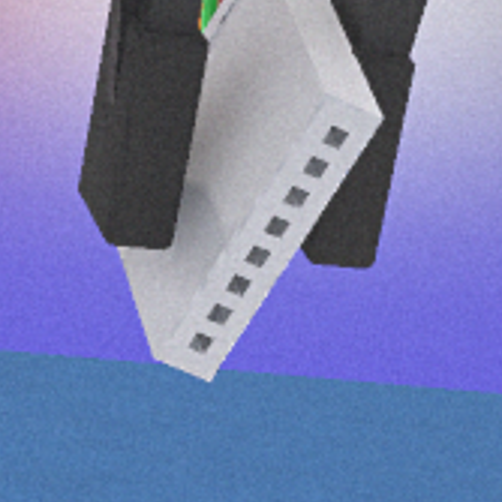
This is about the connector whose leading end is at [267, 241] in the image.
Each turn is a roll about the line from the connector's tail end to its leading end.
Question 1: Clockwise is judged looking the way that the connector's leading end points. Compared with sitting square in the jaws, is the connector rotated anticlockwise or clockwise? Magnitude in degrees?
19° anticlockwise
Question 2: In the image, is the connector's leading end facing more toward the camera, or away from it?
Toward
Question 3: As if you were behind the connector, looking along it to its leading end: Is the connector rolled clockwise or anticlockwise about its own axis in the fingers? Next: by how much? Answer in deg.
19° anticlockwise
